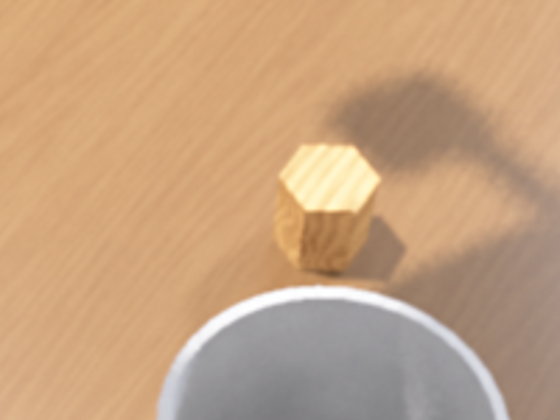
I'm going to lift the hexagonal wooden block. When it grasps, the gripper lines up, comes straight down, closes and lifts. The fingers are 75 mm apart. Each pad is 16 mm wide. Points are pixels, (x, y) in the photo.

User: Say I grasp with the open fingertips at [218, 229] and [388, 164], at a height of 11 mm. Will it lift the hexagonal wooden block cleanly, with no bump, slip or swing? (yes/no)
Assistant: yes
